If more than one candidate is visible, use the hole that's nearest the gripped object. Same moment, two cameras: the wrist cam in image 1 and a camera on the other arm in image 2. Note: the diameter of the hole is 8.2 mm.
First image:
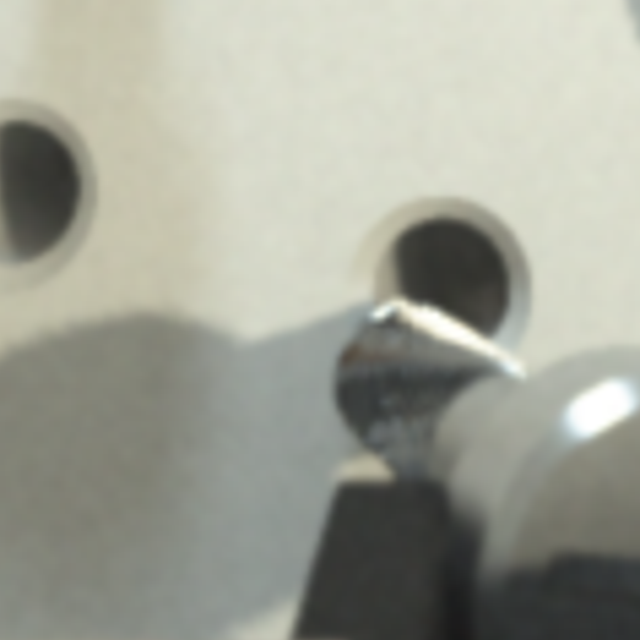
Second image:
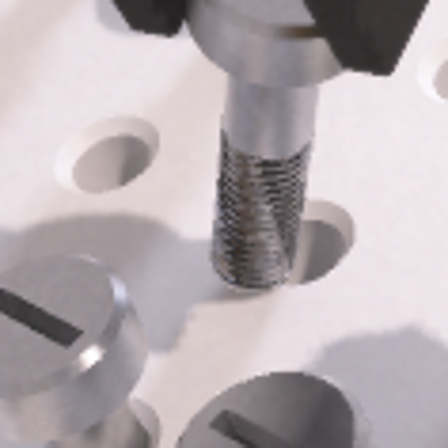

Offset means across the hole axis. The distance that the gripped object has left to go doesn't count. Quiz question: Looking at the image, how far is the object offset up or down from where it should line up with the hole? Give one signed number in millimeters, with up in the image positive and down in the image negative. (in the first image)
-4 mm
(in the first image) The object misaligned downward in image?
Yes
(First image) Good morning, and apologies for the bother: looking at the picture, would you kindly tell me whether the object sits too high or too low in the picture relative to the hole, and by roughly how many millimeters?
Too low, by 4 mm
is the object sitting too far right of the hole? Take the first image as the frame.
no
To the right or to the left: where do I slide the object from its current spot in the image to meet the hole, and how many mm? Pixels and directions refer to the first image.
To the right, 2 mm
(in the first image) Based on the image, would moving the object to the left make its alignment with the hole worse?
Yes
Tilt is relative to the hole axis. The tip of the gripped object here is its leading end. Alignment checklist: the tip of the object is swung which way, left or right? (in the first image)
left
